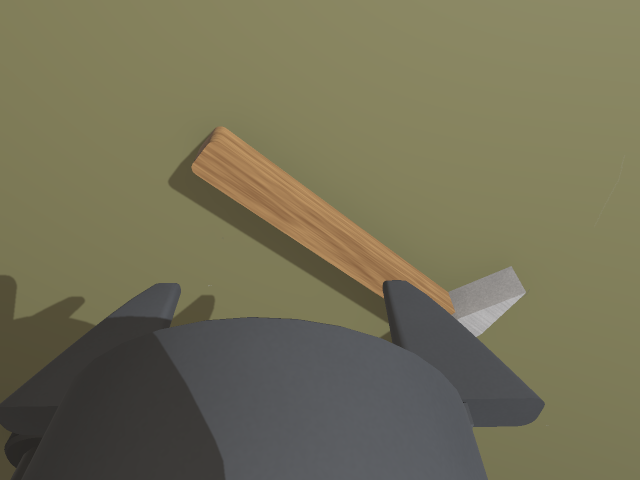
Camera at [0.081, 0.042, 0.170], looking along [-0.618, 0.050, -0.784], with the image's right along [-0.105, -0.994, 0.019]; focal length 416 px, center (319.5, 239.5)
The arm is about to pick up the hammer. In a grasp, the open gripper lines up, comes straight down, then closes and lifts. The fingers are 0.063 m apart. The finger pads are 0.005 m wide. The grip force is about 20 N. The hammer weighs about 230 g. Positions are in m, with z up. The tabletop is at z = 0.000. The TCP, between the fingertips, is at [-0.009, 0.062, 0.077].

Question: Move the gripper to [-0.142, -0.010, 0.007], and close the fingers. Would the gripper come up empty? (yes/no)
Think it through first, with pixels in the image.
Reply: Open fingertips: [384, 347] and [483, 345]
Their height above the table: 0.007 m
Way in: clear.
The fingers overlap it by 0.014 m from their tips.
They meet a corner or a slope.
That's too steep for friction to hold.
Answer: yes

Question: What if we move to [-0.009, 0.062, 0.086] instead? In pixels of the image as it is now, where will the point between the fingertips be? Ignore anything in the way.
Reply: [280, 308]

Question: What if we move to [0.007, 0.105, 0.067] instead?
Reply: [138, 241]

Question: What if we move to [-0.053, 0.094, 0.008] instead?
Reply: [240, 257]

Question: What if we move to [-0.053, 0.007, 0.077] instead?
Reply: [447, 357]

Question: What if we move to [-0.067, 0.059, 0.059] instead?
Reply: [312, 351]

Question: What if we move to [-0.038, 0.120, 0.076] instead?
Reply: [138, 356]

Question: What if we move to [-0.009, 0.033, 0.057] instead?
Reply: [368, 238]
